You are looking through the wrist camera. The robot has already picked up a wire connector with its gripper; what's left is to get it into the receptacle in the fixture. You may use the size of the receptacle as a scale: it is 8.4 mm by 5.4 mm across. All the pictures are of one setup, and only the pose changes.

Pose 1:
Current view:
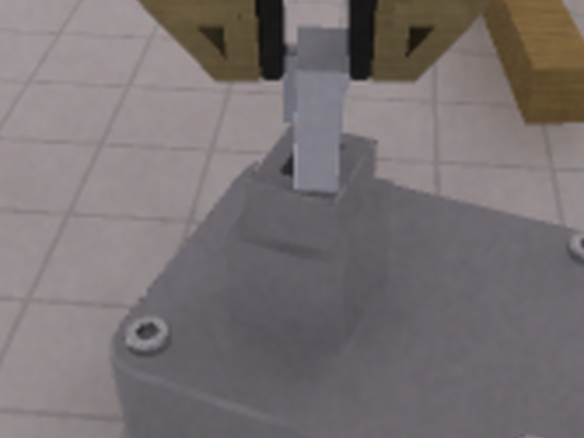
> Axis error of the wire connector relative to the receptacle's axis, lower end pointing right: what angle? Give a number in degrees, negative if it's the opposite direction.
-3

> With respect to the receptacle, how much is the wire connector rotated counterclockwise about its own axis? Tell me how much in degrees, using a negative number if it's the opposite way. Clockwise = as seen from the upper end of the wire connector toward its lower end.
22

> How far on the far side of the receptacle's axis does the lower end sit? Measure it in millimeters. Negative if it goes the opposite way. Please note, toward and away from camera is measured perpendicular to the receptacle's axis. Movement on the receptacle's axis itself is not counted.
-3.0
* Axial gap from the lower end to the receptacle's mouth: 0.3 mm

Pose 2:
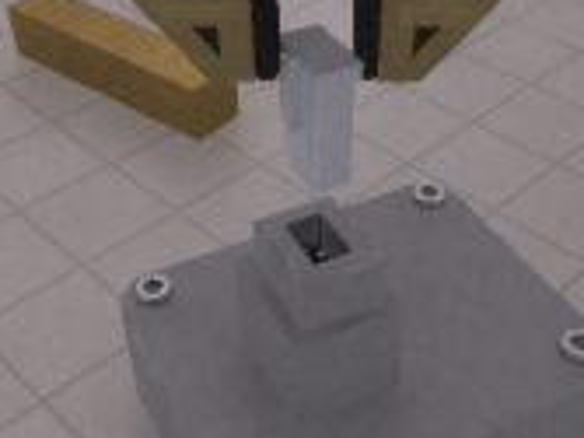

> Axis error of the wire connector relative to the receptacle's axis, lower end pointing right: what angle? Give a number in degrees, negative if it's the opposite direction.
0

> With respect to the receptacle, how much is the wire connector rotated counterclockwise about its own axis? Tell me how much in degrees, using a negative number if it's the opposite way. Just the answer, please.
0

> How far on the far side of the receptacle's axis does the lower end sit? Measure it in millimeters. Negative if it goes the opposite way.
0.0
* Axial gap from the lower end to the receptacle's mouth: 10.3 mm

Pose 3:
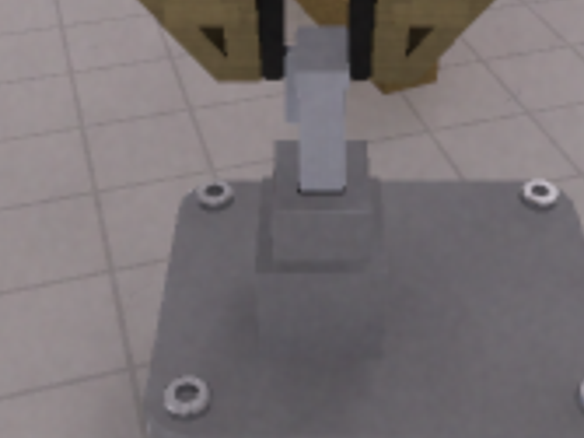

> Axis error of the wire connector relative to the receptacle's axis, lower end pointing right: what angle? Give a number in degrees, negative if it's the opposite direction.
0

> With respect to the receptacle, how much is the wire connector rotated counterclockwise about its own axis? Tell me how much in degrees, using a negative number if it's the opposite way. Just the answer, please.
0

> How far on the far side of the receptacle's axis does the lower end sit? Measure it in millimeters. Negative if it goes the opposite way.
0.0
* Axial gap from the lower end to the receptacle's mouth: 0.2 mm

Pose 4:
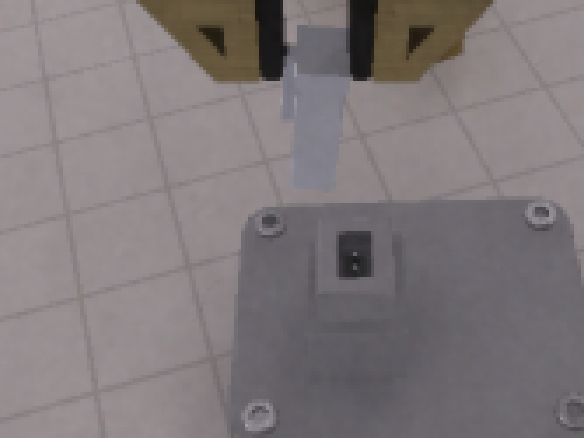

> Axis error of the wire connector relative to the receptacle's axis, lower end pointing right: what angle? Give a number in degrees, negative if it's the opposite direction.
-9

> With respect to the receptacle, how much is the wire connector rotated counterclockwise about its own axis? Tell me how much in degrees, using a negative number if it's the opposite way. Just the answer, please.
1

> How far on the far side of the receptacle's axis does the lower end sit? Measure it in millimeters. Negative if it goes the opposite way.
-8.6
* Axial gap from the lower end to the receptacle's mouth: 30.1 mm

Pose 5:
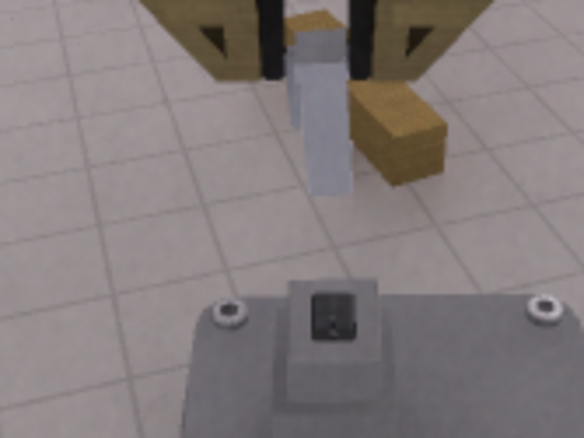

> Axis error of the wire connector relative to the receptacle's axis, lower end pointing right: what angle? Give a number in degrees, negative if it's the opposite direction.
3

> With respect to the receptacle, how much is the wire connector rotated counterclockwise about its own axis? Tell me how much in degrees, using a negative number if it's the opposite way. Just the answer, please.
0

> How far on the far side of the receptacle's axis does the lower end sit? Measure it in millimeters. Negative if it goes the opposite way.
5.3
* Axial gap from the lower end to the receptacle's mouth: 16.7 mm
